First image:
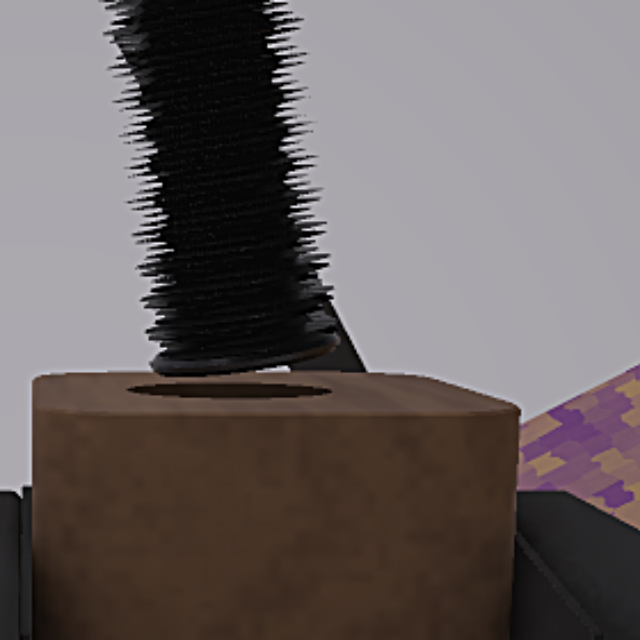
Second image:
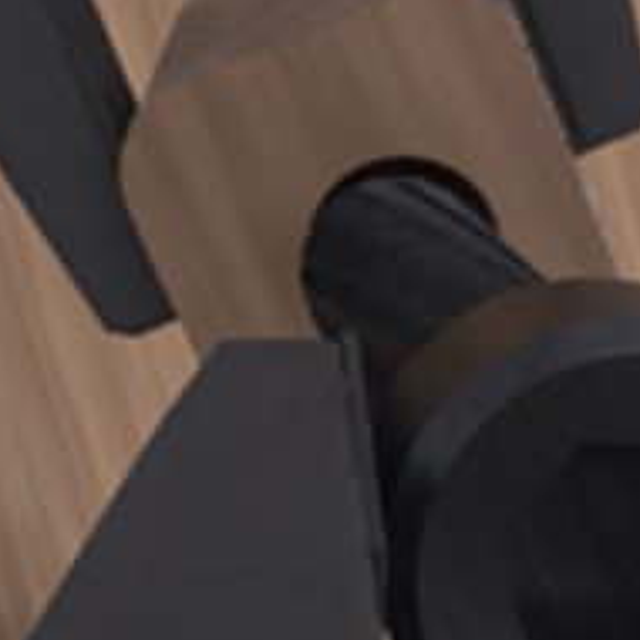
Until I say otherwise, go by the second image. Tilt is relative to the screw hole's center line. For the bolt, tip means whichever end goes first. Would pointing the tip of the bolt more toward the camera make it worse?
No
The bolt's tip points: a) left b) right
a
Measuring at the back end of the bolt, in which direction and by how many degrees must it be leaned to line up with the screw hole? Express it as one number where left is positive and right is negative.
+7°
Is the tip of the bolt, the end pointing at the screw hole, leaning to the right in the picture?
No
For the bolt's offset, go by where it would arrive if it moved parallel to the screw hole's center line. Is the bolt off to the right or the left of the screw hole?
It's off to the left.
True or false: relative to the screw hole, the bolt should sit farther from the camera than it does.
False
